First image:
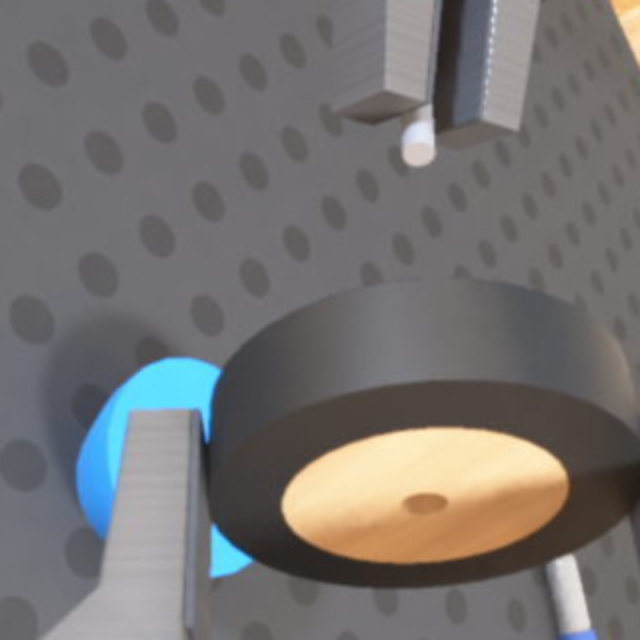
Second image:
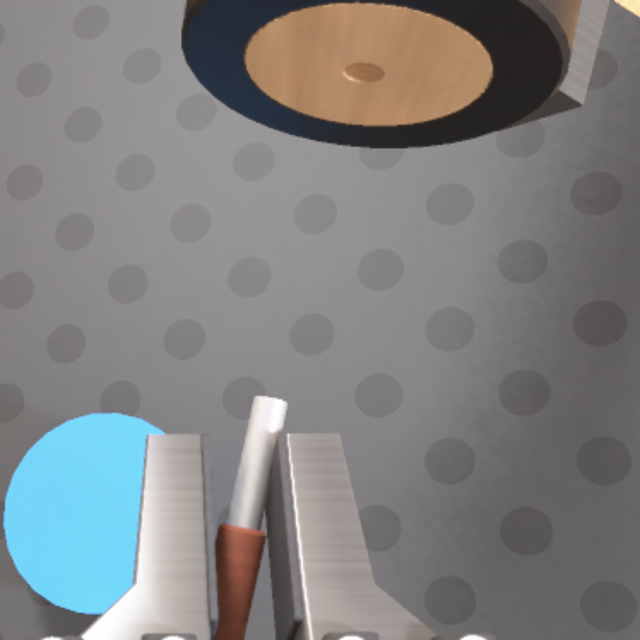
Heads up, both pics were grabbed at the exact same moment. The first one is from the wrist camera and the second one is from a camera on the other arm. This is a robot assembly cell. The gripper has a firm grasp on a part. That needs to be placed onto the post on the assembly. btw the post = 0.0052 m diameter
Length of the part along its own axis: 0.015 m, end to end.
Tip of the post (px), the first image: x=418, y=153
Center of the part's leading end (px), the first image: x=415, y=409
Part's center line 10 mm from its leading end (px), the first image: x=421, y=472
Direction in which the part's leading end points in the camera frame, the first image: [-0.02, -0.86, 0.50]
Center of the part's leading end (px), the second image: x=363, y=72
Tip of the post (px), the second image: x=270, y=400
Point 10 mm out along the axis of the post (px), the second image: x=284, y=335
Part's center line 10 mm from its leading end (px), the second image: x=376, y=6
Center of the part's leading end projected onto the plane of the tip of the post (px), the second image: x=291, y=404
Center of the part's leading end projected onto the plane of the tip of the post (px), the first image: x=403, y=145
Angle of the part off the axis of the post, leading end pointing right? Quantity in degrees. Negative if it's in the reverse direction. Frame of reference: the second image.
2
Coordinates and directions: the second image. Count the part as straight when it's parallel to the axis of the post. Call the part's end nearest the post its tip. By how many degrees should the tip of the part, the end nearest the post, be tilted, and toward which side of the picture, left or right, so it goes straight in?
2° to the left
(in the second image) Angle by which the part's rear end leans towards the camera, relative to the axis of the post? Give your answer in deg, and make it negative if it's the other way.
2
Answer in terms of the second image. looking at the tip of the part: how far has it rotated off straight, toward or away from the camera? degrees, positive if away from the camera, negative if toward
+2°
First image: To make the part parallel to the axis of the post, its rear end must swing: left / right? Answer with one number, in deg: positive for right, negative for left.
-2
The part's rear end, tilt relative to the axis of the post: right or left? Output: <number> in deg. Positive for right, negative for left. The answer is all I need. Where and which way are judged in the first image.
2
